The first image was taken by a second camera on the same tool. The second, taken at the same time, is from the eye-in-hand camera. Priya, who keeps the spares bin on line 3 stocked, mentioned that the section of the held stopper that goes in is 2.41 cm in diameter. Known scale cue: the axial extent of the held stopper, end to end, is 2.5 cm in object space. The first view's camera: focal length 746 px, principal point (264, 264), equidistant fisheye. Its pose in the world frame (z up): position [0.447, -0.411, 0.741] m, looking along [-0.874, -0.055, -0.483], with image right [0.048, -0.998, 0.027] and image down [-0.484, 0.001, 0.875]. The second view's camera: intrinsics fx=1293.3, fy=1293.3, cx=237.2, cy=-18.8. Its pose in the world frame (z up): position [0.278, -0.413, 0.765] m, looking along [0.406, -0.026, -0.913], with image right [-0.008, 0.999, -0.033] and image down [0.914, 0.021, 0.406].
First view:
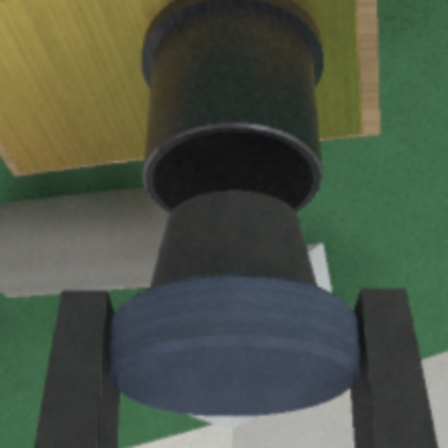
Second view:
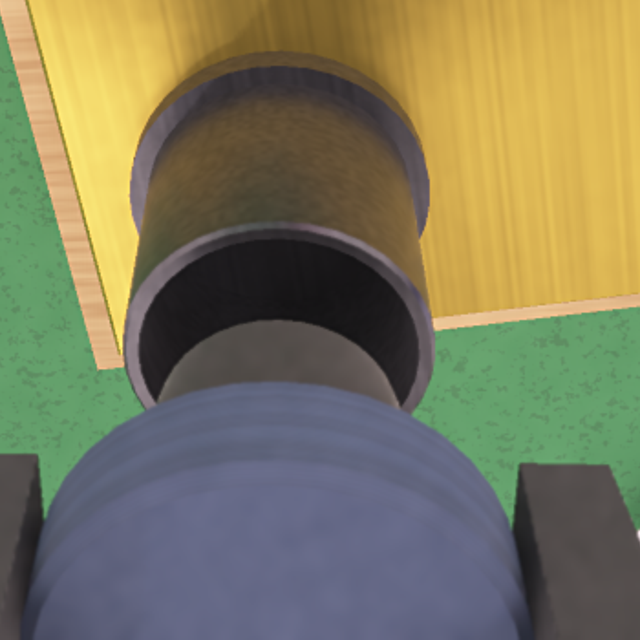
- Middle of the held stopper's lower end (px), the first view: (233, 225)
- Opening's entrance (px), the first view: (232, 182)
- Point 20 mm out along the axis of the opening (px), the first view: (233, 300)
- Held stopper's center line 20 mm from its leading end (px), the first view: (234, 354)
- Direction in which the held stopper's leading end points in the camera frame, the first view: [-0.03, -0.90, 0.44]
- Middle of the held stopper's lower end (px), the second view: (277, 419)
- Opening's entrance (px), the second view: (278, 355)
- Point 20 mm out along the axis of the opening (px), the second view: (277, 537)
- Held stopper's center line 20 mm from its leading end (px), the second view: (276, 619)
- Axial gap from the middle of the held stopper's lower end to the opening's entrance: 8 mm
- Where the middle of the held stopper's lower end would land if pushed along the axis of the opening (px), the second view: (278, 356)
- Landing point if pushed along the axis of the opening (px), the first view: (232, 182)
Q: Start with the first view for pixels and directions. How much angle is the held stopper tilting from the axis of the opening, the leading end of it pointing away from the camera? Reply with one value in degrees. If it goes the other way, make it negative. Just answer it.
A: -2.5
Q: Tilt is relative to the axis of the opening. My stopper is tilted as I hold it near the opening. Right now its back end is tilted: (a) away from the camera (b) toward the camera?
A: a
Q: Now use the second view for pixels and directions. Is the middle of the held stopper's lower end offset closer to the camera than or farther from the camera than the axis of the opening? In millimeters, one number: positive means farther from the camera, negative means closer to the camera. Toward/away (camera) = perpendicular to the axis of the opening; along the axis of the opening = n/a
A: 0
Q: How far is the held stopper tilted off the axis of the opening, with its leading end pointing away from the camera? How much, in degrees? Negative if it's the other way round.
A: 2.5
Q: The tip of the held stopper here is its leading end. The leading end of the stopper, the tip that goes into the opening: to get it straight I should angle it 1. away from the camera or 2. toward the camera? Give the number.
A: 2
